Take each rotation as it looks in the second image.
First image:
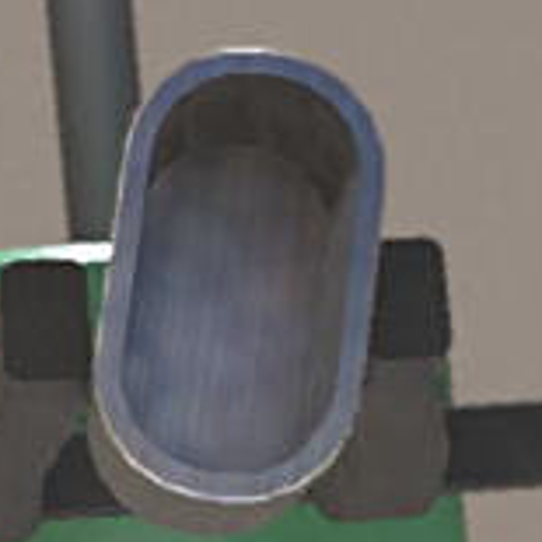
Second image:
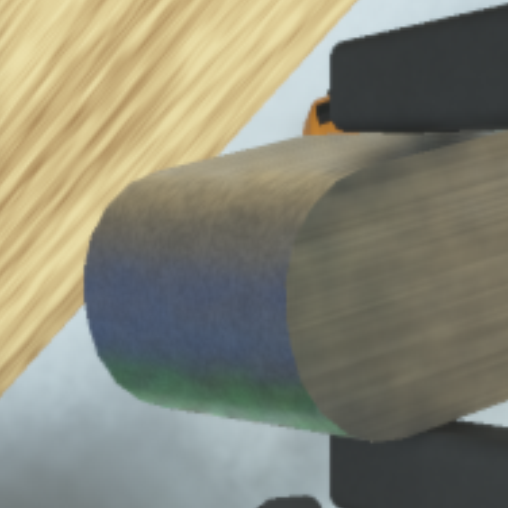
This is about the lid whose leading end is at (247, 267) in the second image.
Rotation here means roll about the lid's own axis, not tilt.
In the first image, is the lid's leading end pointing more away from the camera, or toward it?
toward

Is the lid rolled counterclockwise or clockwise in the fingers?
counterclockwise
